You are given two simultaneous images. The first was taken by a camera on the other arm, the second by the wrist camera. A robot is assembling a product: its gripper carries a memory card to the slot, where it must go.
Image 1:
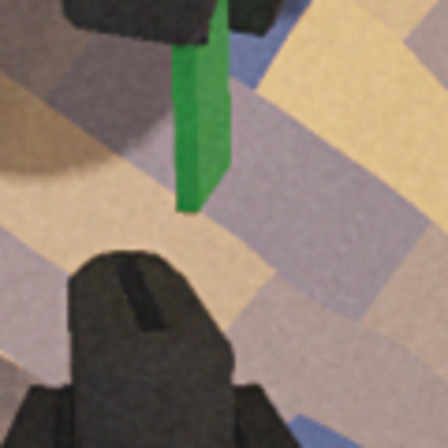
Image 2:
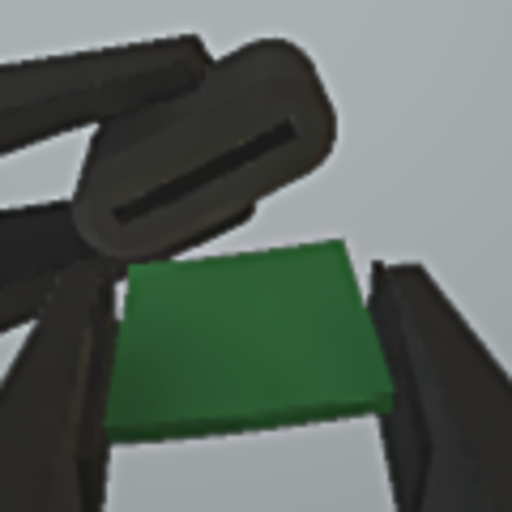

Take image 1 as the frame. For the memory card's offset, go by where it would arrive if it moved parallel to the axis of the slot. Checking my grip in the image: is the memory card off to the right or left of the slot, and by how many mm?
Right, 7 mm
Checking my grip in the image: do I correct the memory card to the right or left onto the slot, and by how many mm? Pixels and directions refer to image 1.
Left, 7 mm
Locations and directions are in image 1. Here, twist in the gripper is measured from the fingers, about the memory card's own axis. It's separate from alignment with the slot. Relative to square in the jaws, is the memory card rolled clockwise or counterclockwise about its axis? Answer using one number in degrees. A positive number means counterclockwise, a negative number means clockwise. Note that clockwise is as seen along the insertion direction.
7
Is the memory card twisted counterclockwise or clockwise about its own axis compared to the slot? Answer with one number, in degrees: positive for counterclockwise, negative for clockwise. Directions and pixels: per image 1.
-21
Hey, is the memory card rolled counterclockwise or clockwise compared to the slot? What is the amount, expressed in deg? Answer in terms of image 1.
clockwise, 21 degrees
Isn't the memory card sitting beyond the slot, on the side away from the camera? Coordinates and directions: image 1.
Yes
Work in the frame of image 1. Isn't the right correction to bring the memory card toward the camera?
Yes
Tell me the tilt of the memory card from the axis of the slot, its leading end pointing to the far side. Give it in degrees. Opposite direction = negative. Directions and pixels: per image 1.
0
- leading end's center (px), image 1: [207, 186]
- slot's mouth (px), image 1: [136, 288]
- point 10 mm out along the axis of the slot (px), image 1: [134, 191]
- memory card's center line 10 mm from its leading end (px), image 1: [205, 86]
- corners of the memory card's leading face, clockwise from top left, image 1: [213, 165], [232, 165], [199, 214], [175, 214]
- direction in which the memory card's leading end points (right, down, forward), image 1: [0.04, 1.00, 0.06]
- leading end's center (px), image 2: [237, 260]
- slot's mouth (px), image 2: [203, 175]
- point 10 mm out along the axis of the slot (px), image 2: [204, 208]
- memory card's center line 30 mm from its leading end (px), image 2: [249, 411]
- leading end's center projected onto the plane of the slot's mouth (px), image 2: [234, 223]
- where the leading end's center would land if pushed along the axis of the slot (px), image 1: [207, 283]
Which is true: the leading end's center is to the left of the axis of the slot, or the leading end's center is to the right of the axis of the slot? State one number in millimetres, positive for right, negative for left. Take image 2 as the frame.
3
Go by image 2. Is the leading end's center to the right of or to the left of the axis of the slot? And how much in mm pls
right, 3 mm
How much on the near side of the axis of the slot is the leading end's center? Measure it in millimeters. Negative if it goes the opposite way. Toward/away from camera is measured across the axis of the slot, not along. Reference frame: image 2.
-7
